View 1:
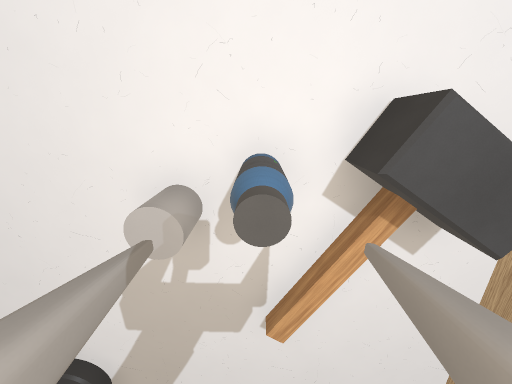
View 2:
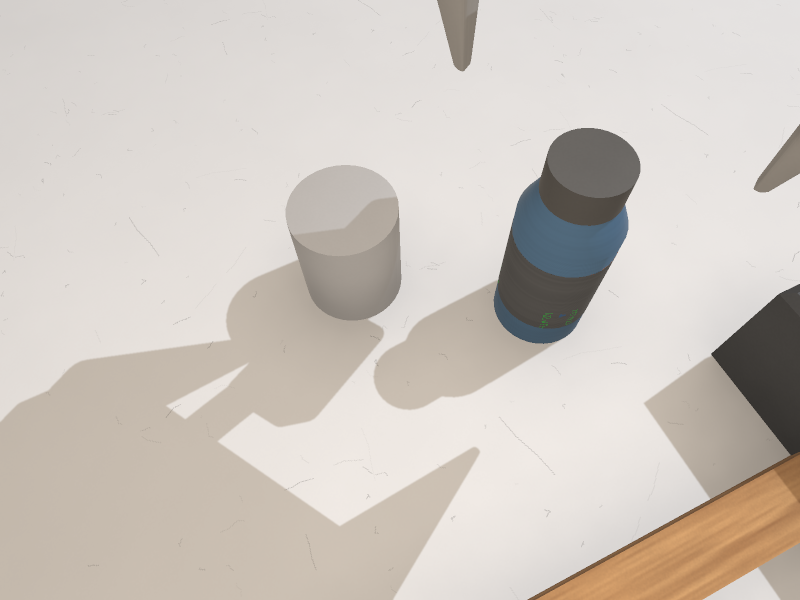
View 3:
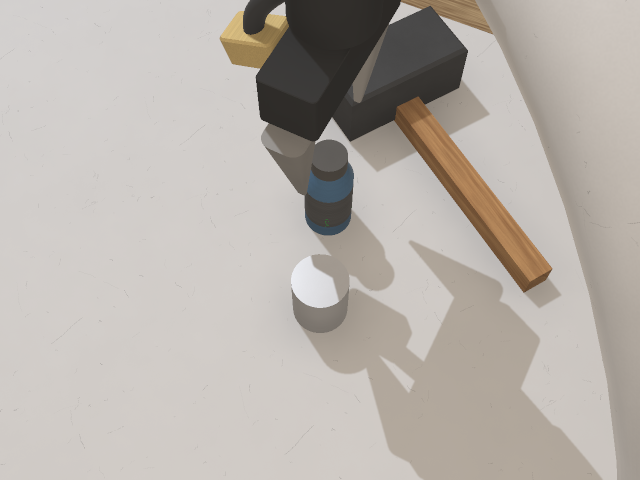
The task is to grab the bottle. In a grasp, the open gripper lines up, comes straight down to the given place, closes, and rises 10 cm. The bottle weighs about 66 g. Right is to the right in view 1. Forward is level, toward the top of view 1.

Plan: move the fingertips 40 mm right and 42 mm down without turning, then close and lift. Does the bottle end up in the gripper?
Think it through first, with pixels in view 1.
Open fingertips: [254, 204] and [399, 206]
Their height above the table: 68 mm
Way in: a finger hits the bottle at [253, 220].
Answer: No
